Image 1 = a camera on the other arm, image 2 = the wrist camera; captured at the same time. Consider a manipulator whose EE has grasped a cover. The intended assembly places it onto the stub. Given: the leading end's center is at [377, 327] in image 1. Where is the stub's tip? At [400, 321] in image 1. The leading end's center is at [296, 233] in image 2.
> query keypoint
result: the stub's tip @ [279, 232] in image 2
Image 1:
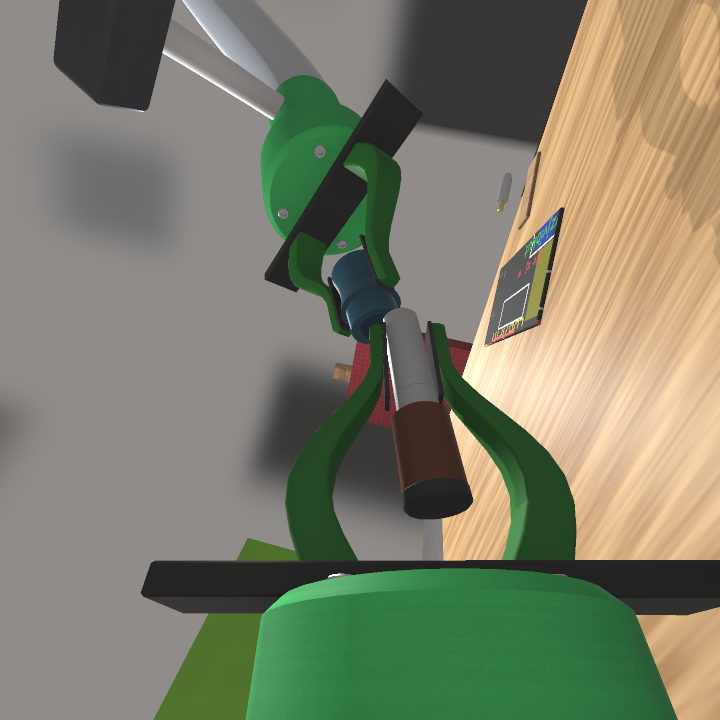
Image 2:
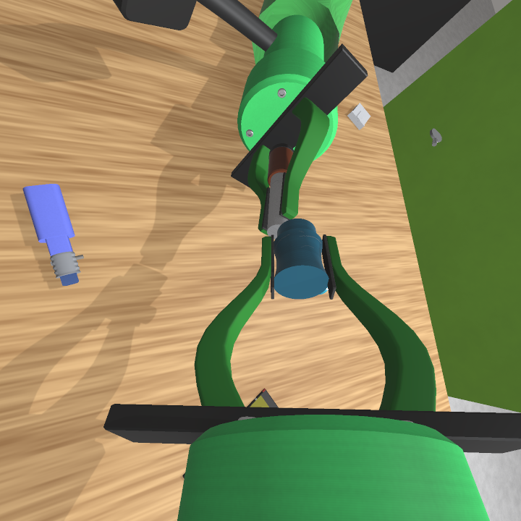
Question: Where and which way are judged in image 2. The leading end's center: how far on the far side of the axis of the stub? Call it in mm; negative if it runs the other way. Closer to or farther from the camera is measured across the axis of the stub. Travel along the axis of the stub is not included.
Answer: -2.9
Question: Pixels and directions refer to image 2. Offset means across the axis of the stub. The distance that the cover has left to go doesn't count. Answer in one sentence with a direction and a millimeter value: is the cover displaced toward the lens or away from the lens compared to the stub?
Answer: It is displaced 2.9 mm toward the lens.
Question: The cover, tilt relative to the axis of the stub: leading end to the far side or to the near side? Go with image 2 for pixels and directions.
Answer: far side
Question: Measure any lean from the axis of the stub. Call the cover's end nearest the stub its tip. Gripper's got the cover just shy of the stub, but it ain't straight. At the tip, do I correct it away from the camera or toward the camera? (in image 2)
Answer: Toward
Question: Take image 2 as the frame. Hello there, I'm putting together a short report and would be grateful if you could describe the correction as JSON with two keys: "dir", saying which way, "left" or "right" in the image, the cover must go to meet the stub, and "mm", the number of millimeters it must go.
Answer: {"dir": "left", "mm": 8.6}
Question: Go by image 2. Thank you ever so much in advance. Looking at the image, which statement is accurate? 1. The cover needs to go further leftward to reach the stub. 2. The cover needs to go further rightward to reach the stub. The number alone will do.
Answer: 1
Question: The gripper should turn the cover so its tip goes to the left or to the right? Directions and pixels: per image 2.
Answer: So the tip goes to the right.
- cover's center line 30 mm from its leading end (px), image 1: [359, 275]
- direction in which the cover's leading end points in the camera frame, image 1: [0.21, 0.76, -0.61]
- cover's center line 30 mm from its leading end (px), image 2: [300, 281]
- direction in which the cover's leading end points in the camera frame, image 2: [0.03, -0.74, 0.67]
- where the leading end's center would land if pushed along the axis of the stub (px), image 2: [296, 228]
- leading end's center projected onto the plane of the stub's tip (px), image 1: [377, 332]
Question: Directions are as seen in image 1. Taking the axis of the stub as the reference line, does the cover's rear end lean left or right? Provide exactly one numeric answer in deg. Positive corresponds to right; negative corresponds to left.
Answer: -7.3
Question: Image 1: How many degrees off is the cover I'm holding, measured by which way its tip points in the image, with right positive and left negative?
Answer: 7.3°
